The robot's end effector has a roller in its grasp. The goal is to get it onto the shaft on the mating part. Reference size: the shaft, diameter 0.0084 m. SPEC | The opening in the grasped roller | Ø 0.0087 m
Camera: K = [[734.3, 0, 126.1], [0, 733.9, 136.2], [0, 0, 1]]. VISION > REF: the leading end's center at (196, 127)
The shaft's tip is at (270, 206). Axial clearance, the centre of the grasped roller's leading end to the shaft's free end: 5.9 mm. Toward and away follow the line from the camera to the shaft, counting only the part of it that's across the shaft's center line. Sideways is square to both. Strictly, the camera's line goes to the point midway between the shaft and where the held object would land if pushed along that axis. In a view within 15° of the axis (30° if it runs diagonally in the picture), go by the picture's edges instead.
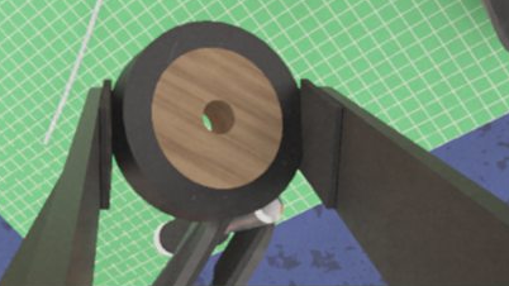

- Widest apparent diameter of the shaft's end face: 21 px
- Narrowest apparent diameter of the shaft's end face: 20 px
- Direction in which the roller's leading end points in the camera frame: [-0.32, 0.18, 0.93]
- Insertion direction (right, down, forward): [-0.14, 0.20, 0.97]
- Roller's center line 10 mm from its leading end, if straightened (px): (205, 119)
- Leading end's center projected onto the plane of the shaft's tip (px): (191, 132)
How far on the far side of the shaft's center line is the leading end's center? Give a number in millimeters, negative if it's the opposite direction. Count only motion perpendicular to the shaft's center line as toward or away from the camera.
-9
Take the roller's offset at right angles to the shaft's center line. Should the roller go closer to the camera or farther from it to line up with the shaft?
Farther
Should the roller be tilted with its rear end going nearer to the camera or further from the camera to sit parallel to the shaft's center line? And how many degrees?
9° nearer
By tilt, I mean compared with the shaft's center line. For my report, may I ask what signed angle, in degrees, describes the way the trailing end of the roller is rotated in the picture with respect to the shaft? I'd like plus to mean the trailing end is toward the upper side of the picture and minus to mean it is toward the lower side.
-6°
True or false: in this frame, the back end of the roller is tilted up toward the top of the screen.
False
